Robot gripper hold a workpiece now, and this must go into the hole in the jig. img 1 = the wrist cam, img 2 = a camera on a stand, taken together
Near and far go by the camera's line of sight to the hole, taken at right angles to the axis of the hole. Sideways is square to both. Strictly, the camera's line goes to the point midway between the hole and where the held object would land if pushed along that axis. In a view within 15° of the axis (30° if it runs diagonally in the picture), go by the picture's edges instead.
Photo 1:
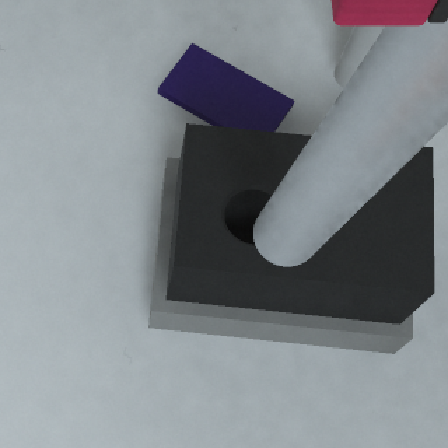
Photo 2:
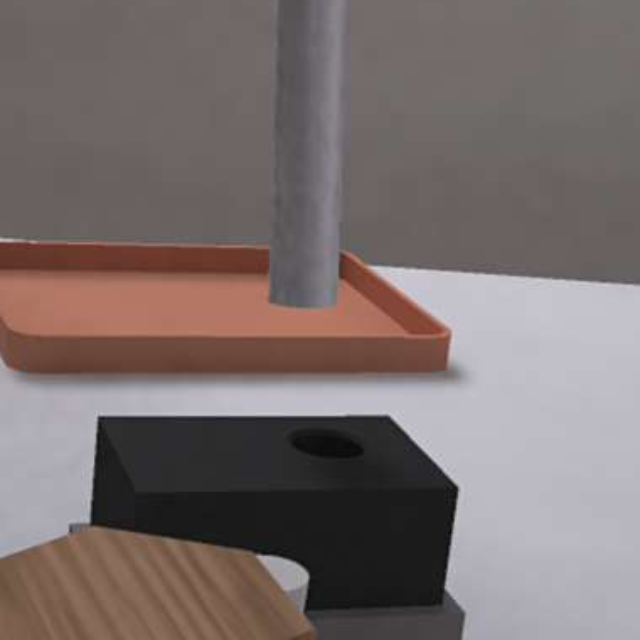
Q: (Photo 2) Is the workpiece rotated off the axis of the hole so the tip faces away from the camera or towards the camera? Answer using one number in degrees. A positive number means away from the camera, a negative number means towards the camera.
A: -6

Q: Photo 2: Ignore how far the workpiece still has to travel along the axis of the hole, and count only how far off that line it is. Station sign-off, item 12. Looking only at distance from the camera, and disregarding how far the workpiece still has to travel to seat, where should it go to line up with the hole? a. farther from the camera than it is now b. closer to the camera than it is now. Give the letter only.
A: b

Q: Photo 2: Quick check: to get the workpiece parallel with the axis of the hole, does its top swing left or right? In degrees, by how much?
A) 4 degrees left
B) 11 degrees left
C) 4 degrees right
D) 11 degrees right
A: C

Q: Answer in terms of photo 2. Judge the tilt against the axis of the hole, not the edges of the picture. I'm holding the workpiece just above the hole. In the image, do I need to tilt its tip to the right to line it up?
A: No

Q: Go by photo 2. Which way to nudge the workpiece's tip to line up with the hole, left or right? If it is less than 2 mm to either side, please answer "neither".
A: right

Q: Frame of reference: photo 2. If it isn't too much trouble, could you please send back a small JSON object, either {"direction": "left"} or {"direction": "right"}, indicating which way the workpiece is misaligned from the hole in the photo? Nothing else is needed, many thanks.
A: {"direction": "left"}
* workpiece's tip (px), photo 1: (286, 234)
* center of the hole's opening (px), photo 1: (254, 214)
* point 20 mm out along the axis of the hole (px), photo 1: (269, 179)
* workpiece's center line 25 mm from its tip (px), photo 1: (315, 198)
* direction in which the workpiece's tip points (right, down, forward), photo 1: [-0.02, 0.18, 0.98]
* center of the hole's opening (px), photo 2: (328, 442)
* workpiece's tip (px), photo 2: (302, 302)
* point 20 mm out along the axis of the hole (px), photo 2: (338, 353)
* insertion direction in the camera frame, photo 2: [-0.10, 0.95, 0.28]
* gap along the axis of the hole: 26.2 mm
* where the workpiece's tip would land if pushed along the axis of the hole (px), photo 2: (290, 415)
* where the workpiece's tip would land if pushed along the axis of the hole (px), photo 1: (264, 275)

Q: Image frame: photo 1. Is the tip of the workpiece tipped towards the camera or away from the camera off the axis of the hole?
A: away
